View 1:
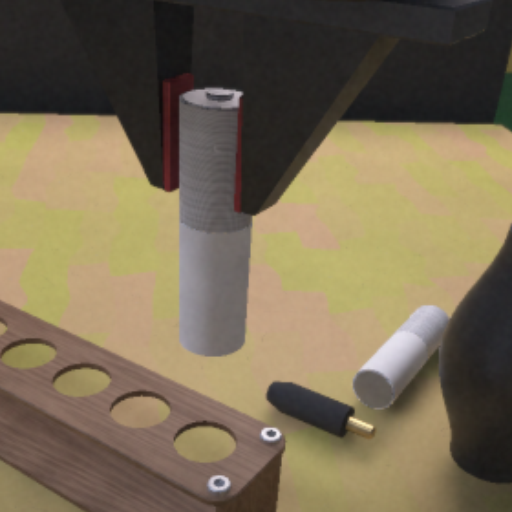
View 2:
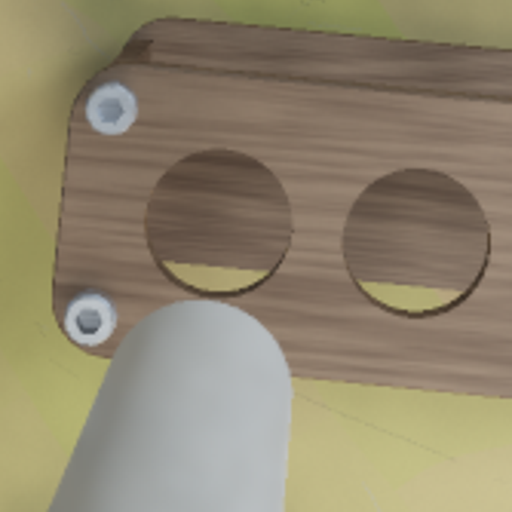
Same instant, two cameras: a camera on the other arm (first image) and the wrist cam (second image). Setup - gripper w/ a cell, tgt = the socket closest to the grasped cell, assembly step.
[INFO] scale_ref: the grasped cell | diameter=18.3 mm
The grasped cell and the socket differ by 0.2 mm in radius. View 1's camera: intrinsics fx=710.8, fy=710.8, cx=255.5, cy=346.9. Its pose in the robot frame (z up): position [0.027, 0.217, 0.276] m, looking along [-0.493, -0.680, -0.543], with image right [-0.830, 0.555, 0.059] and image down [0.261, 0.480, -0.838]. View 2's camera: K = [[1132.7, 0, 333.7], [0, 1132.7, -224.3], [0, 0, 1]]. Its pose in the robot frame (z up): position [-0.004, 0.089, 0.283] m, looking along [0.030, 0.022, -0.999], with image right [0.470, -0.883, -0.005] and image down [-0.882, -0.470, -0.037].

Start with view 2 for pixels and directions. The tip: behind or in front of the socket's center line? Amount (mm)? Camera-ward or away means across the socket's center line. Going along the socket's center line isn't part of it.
behind, 4.3 mm

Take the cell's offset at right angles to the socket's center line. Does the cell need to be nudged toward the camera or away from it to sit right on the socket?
Toward it
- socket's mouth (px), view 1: (205, 440)
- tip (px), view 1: (212, 339)
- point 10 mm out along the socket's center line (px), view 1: (205, 414)
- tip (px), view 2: (198, 393)
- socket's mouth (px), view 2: (218, 223)
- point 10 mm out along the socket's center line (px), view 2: (209, 254)
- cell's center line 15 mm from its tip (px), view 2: (176, 483)
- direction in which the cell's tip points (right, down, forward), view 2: [0.01, 0.04, 1.00]
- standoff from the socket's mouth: 32.4 mm
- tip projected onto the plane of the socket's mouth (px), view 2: (230, 263)
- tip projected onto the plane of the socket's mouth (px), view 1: (209, 430)
